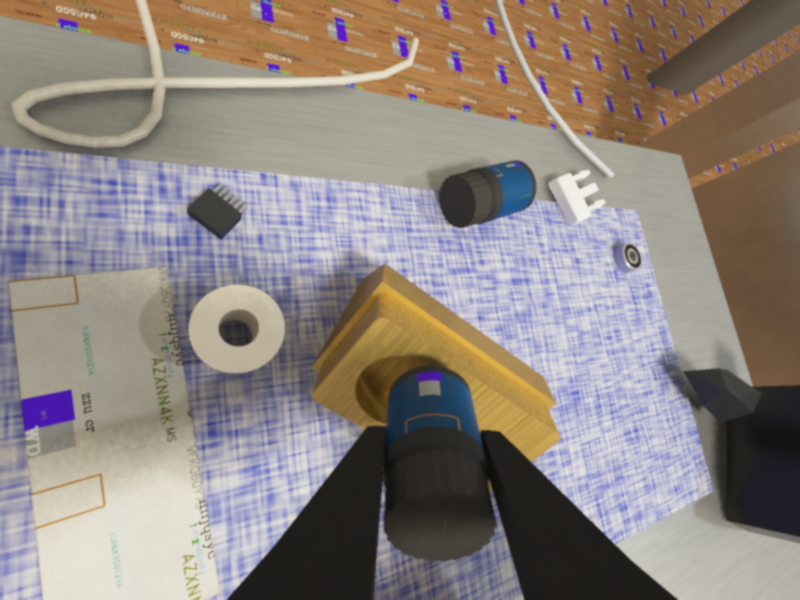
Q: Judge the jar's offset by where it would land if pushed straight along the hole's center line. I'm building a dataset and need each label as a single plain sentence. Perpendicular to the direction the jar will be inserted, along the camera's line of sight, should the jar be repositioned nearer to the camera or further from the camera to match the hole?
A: It should be repositioned further from the camera.
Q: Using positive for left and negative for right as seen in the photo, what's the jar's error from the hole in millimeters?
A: -11 mm
